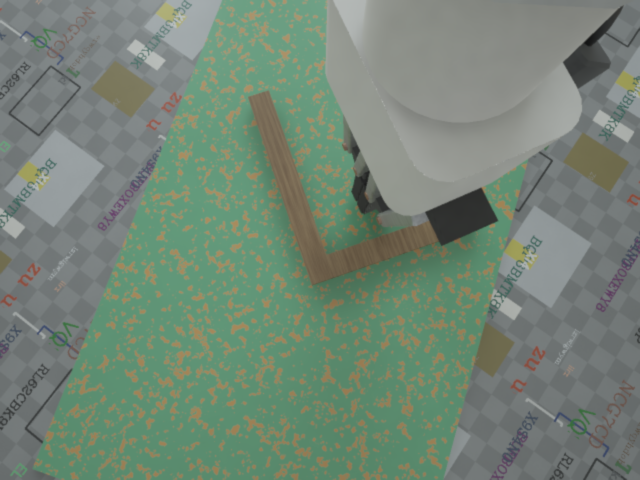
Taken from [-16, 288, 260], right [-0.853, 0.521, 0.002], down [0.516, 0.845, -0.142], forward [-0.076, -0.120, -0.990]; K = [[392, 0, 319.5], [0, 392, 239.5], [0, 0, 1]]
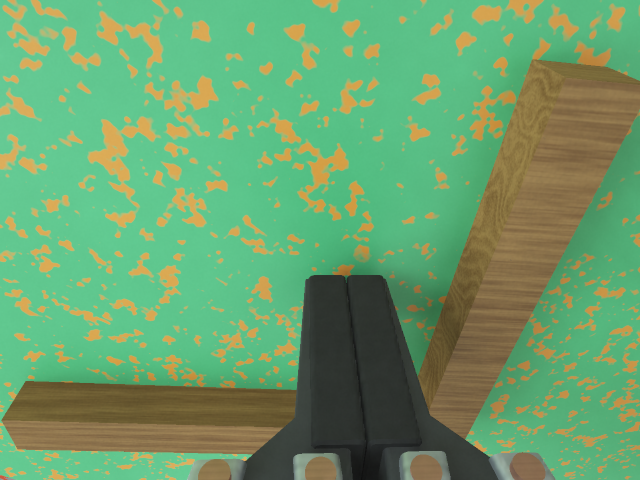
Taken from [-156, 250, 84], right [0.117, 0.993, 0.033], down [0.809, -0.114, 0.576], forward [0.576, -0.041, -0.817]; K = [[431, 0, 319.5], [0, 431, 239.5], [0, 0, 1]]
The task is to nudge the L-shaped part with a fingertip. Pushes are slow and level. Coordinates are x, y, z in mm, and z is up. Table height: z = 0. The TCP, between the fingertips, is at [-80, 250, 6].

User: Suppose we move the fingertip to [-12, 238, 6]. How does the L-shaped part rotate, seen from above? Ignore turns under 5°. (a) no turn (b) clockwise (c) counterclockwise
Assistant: a
